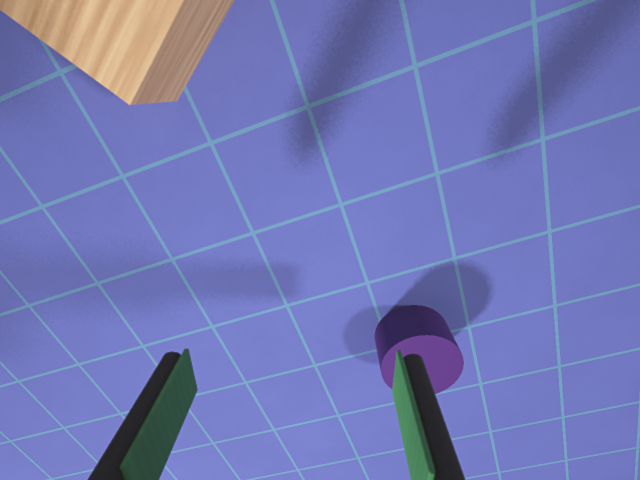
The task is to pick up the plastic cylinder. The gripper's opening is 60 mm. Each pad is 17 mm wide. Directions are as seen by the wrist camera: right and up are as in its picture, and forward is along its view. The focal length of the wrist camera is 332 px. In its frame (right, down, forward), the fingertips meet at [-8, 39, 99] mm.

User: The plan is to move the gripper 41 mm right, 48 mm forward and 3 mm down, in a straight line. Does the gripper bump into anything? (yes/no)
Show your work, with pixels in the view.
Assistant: Path of the gripper's tip: [293, 370] to [395, 335]
Height above the table: 51 mm to 8 mm
After 46 mm, a finger hits the plastic cylinder at [450, 341].
Answer: yes

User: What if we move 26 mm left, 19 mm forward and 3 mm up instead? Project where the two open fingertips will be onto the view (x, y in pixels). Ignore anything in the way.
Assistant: [139, 341] and [308, 342]

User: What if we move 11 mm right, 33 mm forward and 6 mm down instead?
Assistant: [251, 352] and [402, 353]
